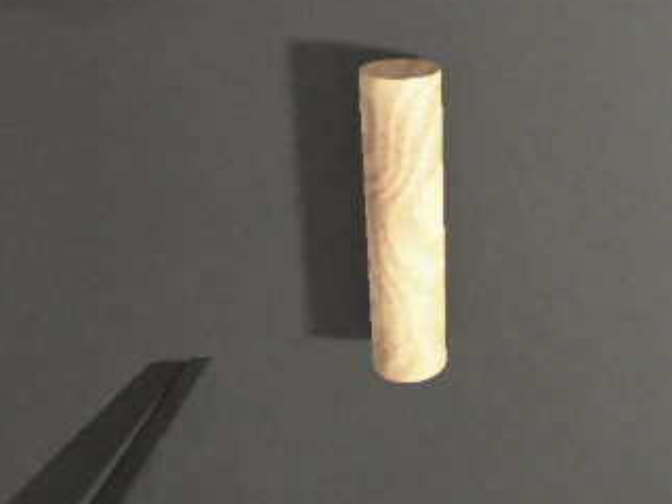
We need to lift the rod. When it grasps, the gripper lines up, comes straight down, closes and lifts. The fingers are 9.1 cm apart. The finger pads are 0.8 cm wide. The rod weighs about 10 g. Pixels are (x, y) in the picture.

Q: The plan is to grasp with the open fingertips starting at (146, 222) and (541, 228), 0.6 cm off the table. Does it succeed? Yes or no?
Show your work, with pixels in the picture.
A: Way in: clear.
The fingers overlap it by 1.1 cm from their tips.
Width at the pads: 1.6 cm
Once gripped, the pads press on it head-on.
Weight: about 10 g
Center of mass: (405, 224), 0.2 cm horizontally from the middle of where it's gripped
The pads can hold that.
Answer: Yes
